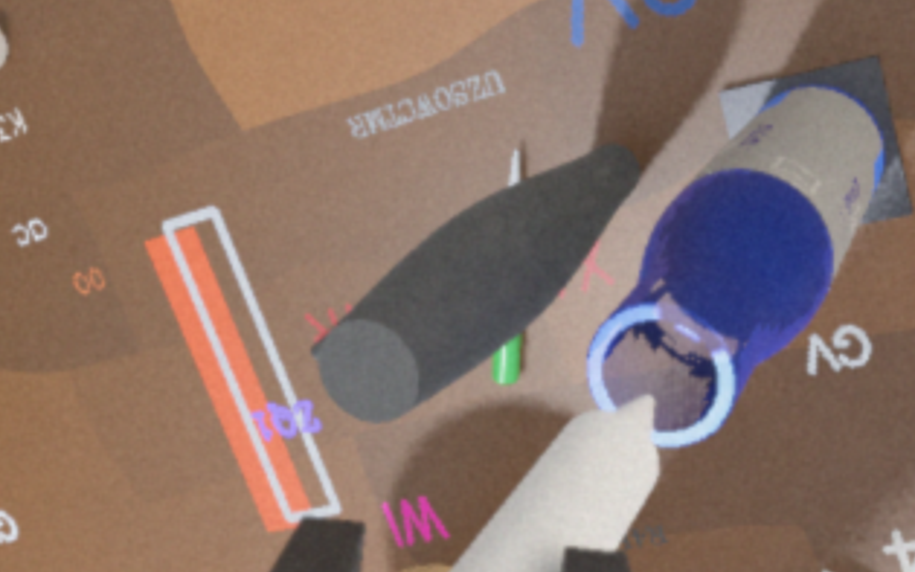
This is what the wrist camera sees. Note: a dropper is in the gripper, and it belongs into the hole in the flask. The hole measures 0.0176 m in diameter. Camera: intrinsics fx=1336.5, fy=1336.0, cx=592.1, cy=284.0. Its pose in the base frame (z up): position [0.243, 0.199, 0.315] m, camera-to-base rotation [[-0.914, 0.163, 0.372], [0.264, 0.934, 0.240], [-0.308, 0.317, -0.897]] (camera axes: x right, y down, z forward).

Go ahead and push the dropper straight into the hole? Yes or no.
Yes. It's lined up and straight, so guide it straight in.
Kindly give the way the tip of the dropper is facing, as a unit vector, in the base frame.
[0.00, 0.00, -1.00]
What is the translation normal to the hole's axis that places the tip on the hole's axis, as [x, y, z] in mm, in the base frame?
[0.0, -0.8, 0.0]
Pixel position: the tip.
(647, 401)
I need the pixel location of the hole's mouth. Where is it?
(659, 376)
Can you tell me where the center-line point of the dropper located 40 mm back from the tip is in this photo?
(550, 541)
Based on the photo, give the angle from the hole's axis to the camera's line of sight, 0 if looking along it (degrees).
27 deg
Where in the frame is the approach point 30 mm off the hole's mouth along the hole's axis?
(595, 468)
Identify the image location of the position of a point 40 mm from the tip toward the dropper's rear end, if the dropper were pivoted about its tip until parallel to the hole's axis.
(551, 542)
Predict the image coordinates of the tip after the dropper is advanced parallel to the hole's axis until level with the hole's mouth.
(660, 381)
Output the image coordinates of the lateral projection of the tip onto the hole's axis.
(646, 396)
